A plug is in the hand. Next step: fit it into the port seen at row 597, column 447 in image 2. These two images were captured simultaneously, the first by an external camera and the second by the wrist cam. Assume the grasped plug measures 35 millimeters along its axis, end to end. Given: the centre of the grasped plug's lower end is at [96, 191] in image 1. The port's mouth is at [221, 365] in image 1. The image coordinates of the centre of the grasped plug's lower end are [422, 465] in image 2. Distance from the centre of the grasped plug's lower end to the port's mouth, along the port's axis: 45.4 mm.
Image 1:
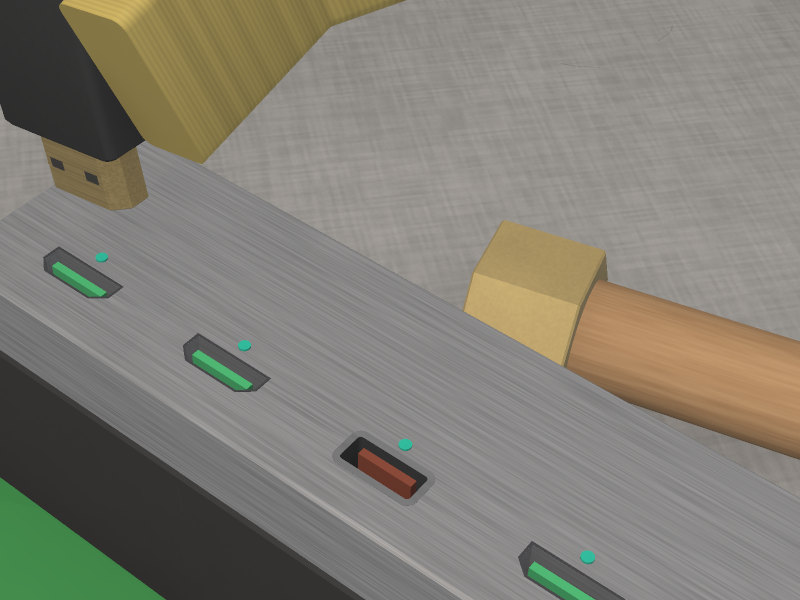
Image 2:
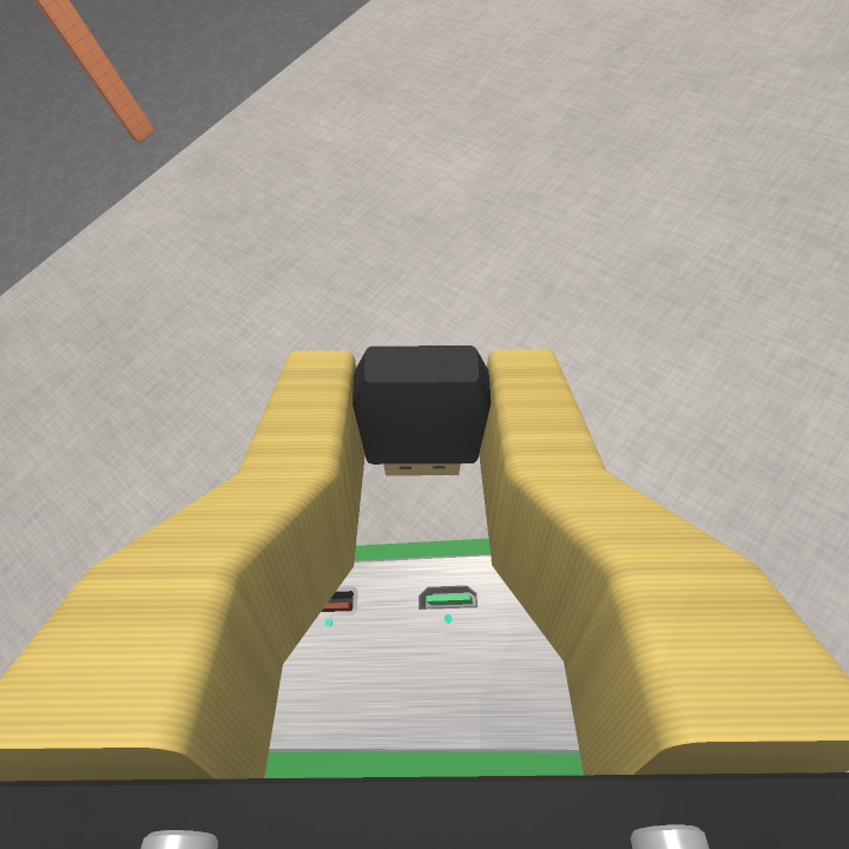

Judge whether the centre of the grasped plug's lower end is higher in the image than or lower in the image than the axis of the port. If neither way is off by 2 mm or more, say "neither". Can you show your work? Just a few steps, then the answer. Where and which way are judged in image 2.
Leading end at [422, 465], port at [447, 597]
Gap along the axis ≈ 45.4 mm
Pushed straight in, it lands at [450, 528]
Its miss has a component of 68.3 px toward the top of the picture
Scale that way ≈ 3.85 px/mm
Offset = 68.3 / 3.85 = 17.7 mm
Answer: higher
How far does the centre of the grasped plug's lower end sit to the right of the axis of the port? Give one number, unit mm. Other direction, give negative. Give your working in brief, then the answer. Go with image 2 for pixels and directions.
Leading end at [422, 465], port at [447, 597]
Gap along the axis ≈ 45.4 mm
Pushed straight in, it lands at [450, 528]
Its miss has a component of 4.6 px to the right
Scale that way ≈ 3.78 px/mm
Offset = 4.6 / 3.78 = 1.2 mm
Answer: +1.2
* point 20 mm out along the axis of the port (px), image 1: [214, 270]
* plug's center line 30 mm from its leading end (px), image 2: [421, 383]
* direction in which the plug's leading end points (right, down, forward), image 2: [0.00, 0.45, 0.89]
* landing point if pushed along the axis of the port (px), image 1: [131, 430]
